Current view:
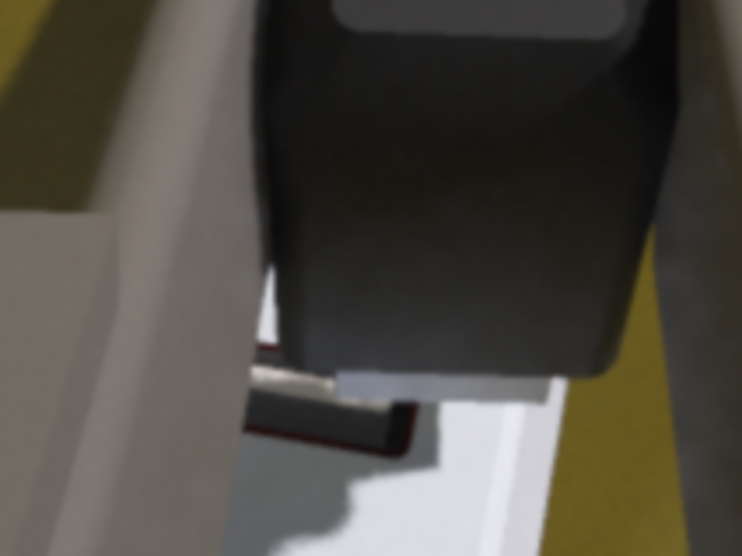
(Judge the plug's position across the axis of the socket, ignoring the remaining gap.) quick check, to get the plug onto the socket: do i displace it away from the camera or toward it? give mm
away from the camera, 1.4 mm
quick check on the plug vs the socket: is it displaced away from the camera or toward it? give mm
toward the camera, 1.4 mm
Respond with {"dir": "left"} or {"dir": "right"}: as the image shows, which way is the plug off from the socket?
{"dir": "right"}
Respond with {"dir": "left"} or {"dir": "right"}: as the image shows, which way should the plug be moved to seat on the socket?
{"dir": "left"}
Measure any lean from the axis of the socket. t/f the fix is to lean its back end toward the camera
false
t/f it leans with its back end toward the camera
true
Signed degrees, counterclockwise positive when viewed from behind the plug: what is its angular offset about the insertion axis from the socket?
+9
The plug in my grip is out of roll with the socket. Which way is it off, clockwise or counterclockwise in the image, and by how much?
Counterclockwise, by 9°.
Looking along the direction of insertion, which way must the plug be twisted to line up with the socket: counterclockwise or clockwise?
clockwise
